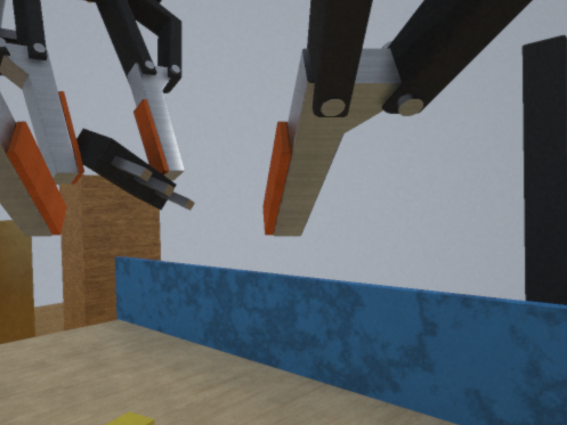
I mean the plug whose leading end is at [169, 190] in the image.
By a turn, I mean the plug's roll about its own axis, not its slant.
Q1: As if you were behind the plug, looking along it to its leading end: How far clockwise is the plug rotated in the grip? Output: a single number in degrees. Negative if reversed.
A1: -31
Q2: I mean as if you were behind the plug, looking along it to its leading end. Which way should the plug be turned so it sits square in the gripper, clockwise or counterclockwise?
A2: clockwise
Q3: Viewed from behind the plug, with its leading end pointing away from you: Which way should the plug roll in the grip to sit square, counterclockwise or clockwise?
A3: clockwise
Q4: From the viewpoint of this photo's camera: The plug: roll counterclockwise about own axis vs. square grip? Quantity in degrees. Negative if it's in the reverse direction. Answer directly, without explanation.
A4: -31
